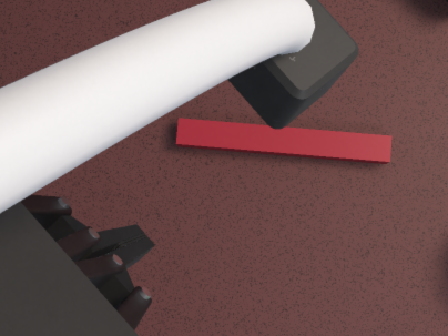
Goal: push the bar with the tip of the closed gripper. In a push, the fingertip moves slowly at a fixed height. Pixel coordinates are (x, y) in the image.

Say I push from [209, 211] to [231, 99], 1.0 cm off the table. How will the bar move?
It slides, and turns clockwise by about 30° (seen from above).
